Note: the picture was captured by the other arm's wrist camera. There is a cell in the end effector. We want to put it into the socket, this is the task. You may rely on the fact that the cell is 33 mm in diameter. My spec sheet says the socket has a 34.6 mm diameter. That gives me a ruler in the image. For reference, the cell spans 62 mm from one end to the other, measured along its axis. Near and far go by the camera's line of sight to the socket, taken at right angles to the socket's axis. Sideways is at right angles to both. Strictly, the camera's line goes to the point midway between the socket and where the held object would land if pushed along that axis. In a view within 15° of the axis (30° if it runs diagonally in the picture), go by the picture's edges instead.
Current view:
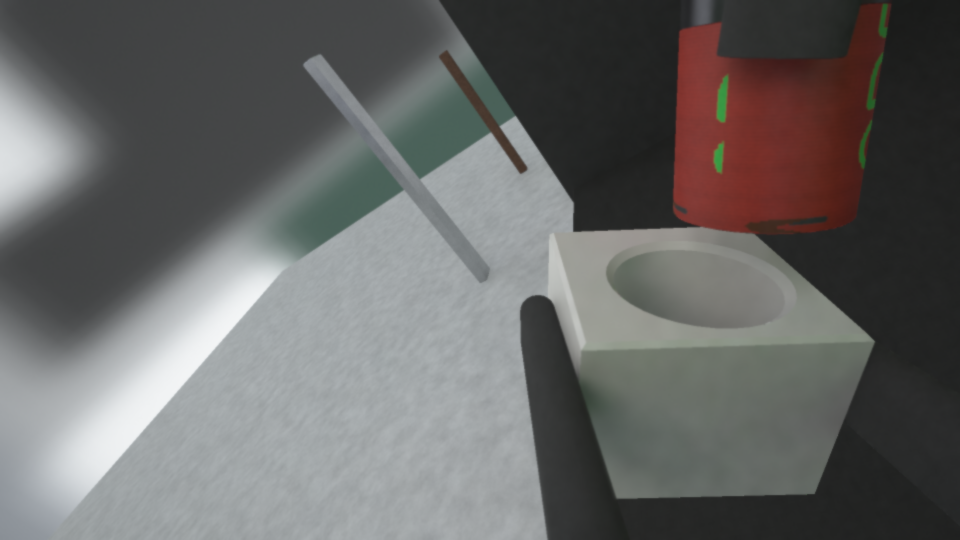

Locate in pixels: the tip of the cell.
[758, 211]
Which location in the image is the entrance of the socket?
[695, 278]
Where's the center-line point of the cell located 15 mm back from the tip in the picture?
[765, 137]
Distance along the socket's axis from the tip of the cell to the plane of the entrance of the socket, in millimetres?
14 mm
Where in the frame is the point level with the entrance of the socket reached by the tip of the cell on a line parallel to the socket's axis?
[744, 271]
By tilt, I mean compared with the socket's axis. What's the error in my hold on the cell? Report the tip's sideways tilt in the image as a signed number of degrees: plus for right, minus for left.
6°
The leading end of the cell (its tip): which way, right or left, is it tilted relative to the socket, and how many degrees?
Right, 6°
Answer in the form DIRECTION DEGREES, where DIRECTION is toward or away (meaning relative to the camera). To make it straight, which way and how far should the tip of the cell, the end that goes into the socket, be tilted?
away 6
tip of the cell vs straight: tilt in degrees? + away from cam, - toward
-6°
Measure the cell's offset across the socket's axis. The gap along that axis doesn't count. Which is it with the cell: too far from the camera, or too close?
Too far from the camera, 7 mm.
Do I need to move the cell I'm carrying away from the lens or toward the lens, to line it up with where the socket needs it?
I need to move it toward the lens.
